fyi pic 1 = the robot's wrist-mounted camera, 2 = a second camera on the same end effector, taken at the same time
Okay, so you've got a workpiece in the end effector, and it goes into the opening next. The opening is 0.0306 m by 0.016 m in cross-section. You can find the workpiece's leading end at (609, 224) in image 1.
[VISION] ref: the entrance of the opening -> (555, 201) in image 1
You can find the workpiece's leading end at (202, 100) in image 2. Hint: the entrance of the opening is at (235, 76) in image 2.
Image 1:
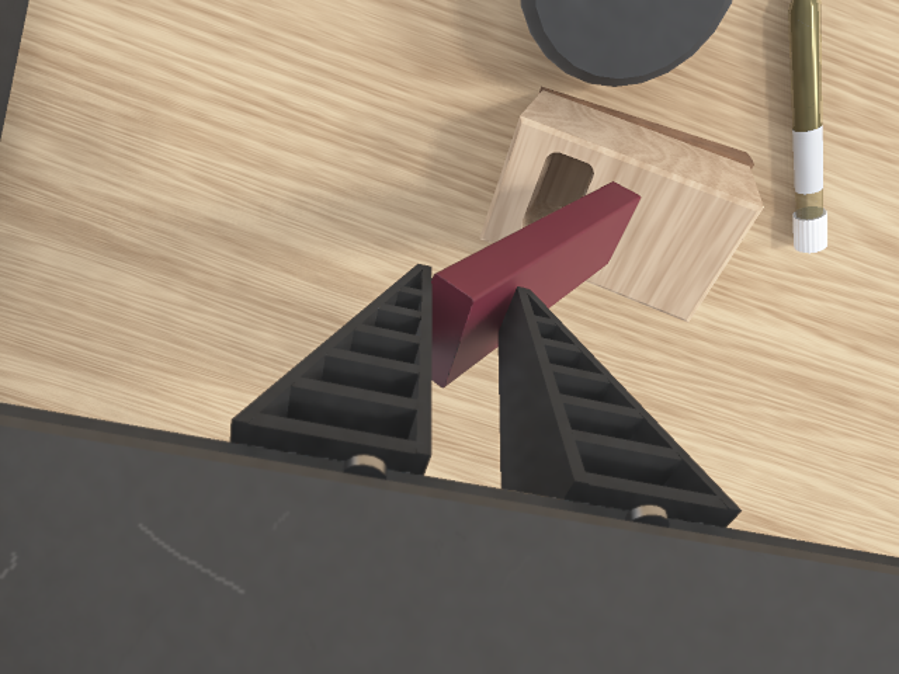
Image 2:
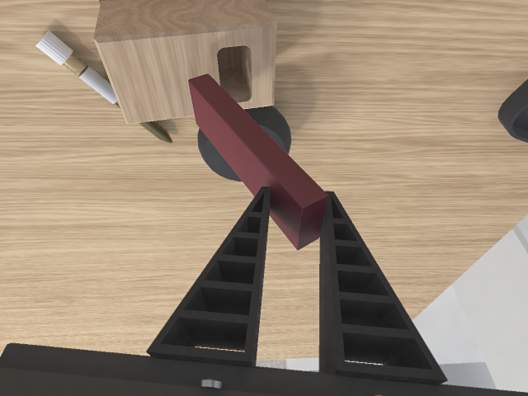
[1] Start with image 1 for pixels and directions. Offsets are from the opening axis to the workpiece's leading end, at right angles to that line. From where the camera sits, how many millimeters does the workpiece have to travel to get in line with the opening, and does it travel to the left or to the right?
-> 18.2 mm, to the left
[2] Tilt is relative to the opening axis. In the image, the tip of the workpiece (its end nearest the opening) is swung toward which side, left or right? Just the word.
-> right
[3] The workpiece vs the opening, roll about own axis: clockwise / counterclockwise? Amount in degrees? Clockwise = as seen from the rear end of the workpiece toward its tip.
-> 0.0 degrees
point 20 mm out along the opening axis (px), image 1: (545, 225)
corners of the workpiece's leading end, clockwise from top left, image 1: (612, 180), (642, 196), (607, 265), (580, 249)
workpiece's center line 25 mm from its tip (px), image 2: (227, 128)
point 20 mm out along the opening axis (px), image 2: (243, 100)
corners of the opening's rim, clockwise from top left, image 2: (216, 48), (251, 44), (252, 100), (222, 104)
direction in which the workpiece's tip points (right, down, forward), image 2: [-0.54, -0.63, 0.56]
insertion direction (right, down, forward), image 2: [-0.23, -0.74, 0.63]
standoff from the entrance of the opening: 10.5 mm
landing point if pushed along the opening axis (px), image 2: (199, 87)
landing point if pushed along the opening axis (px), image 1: (612, 211)
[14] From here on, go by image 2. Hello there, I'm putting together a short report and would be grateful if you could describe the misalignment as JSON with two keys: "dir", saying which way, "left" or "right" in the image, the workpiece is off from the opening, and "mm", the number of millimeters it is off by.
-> {"dir": "left", "mm": 18.3}
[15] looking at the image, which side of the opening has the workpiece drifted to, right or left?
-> left
